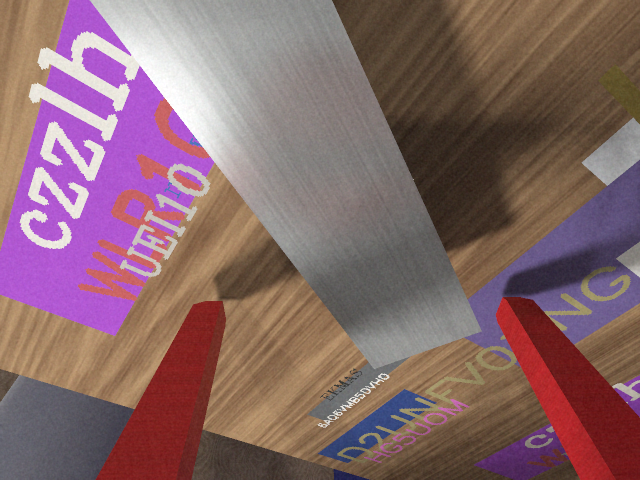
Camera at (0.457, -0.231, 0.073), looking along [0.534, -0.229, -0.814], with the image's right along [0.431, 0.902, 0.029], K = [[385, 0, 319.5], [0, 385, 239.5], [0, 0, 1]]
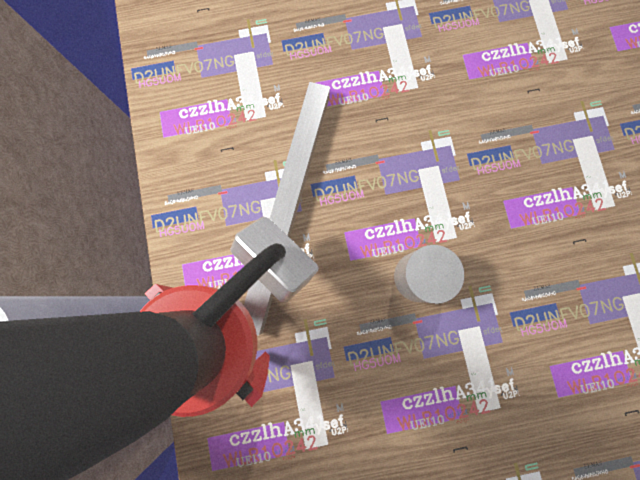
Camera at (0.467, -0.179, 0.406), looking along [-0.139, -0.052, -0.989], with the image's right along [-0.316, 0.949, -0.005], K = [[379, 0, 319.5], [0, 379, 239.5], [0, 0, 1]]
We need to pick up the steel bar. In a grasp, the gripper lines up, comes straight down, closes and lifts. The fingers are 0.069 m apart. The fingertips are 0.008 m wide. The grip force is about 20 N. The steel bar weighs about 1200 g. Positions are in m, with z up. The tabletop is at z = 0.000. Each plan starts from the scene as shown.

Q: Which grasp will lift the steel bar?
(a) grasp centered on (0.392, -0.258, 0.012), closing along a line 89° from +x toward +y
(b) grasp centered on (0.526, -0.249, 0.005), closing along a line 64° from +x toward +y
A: (a)

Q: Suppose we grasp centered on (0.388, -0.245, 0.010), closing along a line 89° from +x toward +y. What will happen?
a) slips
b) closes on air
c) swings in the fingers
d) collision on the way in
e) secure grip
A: e

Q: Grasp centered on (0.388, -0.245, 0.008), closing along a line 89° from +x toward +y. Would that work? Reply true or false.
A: true
